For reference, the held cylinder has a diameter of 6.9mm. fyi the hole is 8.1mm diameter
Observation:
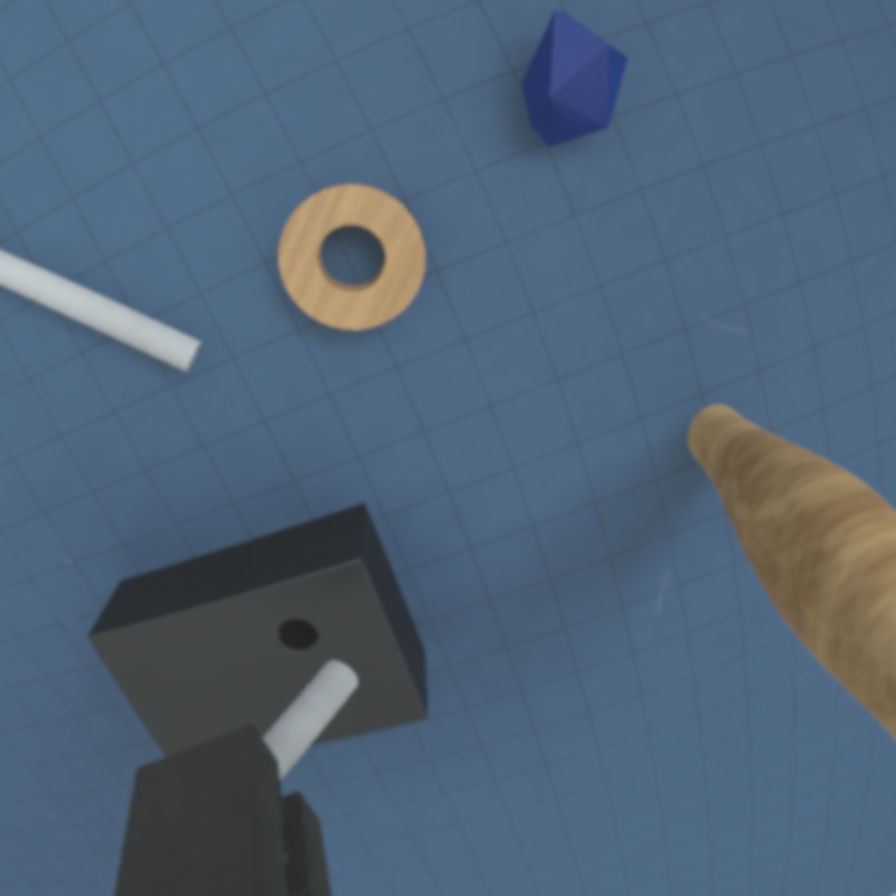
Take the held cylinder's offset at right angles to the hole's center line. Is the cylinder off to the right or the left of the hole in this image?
The right
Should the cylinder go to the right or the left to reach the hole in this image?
The left
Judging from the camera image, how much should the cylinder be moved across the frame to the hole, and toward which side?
10 mm toward the left
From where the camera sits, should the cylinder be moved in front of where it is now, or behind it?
behind
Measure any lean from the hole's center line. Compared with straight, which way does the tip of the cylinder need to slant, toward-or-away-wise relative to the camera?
Away from the camera
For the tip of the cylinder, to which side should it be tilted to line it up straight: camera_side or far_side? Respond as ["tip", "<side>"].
["tip", "far_side"]
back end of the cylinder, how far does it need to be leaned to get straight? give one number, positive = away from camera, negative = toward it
-14.6°
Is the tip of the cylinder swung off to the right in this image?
Yes.
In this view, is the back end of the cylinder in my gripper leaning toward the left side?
Yes
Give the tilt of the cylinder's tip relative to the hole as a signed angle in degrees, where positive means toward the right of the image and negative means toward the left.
+26.4°
